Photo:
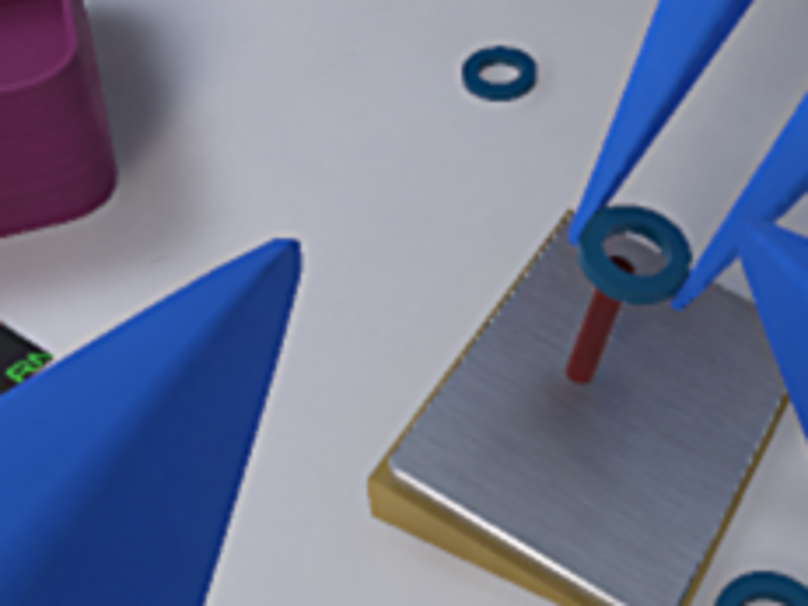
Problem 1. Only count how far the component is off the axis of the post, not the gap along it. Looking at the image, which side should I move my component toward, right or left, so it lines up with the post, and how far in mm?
Left, 2.4 mm
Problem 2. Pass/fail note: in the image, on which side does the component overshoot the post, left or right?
Right
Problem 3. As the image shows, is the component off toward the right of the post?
Yes
